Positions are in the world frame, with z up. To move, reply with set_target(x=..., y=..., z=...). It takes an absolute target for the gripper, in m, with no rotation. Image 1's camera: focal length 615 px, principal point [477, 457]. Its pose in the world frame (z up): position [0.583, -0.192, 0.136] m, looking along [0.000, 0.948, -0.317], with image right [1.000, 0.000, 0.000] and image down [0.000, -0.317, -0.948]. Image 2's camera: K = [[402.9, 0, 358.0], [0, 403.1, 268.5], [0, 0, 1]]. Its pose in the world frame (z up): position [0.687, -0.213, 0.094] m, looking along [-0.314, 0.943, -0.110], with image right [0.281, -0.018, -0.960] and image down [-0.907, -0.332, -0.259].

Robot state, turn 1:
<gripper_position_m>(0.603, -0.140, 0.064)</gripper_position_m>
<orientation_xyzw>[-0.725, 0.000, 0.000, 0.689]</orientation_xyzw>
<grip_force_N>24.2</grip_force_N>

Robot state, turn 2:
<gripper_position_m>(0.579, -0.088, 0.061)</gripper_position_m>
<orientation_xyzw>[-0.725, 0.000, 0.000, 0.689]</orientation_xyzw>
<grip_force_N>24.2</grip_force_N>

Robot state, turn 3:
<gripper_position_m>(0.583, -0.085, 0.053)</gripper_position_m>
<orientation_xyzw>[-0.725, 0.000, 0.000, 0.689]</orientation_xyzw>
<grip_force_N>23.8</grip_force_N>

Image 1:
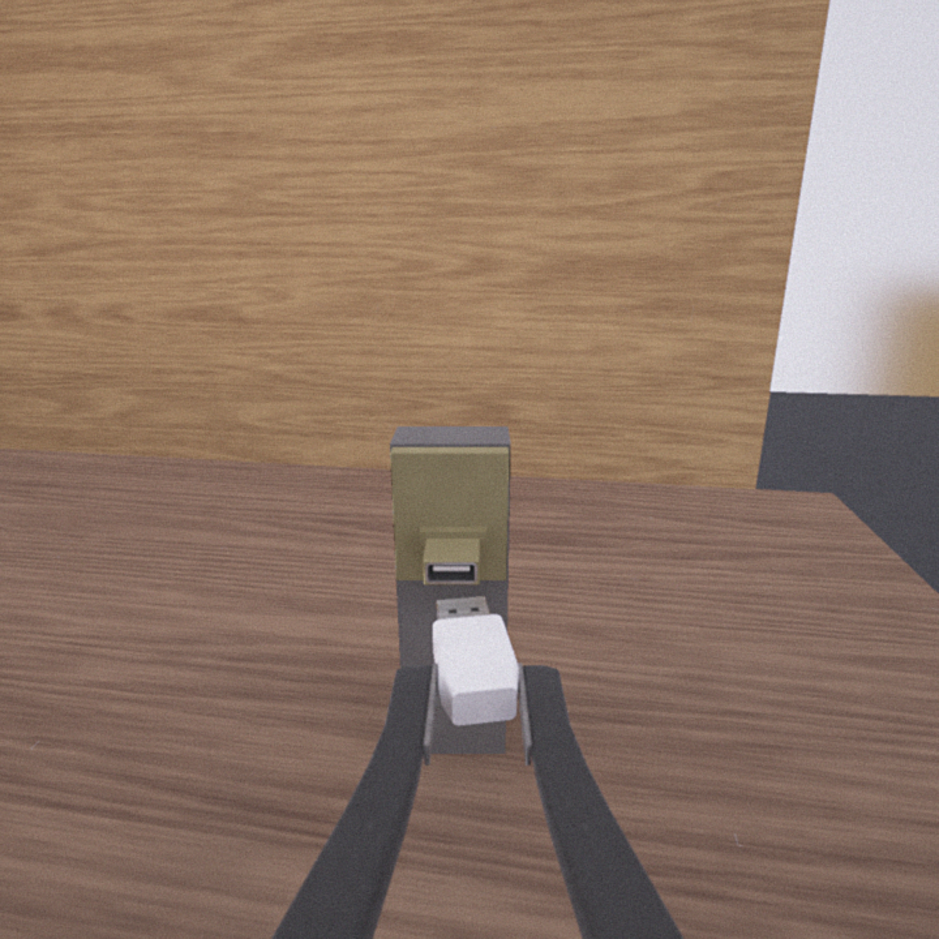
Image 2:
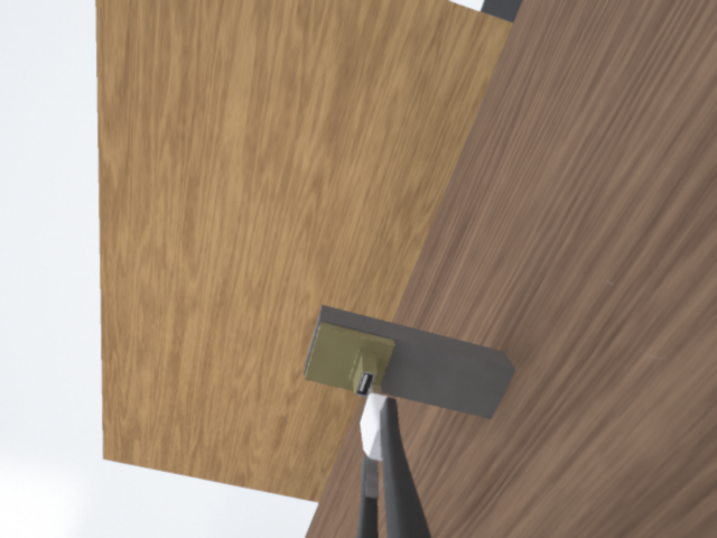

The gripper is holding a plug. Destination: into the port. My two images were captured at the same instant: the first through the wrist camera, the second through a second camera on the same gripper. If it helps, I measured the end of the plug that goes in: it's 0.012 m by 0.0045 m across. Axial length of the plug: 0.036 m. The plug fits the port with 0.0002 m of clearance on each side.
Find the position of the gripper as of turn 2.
(0.579, -0.088, 0.061)
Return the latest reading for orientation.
[-0.725, 0.000, 0.000, 0.689]
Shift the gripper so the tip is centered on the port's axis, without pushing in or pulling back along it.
set_target(x=0.580, y=-0.085, z=0.055)
